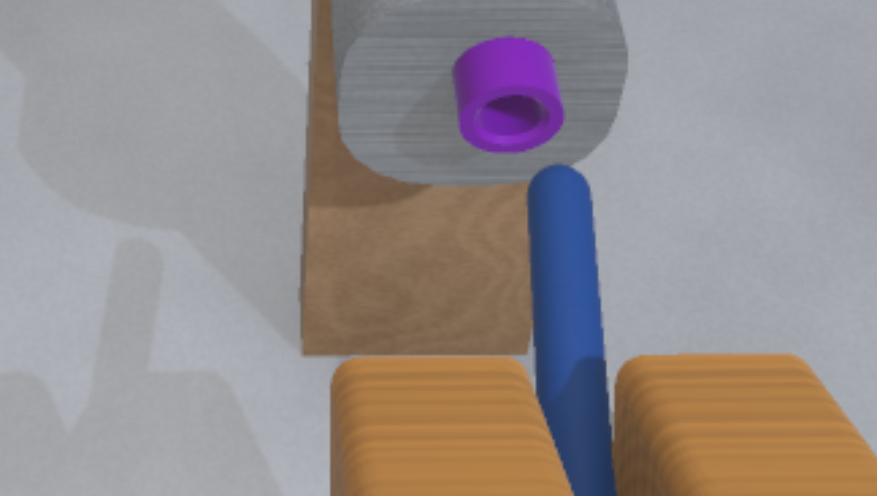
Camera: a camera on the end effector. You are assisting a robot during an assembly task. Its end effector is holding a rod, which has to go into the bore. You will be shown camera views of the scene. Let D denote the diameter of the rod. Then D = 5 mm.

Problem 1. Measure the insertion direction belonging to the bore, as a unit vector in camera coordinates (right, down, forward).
[-0.01, -0.68, 0.73]
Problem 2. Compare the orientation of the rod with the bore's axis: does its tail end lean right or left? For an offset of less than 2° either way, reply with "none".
left
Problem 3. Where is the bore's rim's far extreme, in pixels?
(515, 140)
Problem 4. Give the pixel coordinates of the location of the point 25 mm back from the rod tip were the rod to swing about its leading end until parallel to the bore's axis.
(614, 470)
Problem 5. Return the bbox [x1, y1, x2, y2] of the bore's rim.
[479, 99, 543, 140]
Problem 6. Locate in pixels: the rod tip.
(557, 171)
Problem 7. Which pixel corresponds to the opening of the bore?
(511, 120)
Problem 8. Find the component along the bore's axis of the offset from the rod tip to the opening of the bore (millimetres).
8.2 mm
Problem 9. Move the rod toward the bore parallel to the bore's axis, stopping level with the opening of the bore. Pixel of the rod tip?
(542, 92)
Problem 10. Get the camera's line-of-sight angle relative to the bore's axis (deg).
51°
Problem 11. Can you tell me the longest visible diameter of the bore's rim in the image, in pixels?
65 px
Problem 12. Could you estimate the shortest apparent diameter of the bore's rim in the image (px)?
41 px
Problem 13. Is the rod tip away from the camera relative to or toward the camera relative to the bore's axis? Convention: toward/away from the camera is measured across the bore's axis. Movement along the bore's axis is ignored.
toward
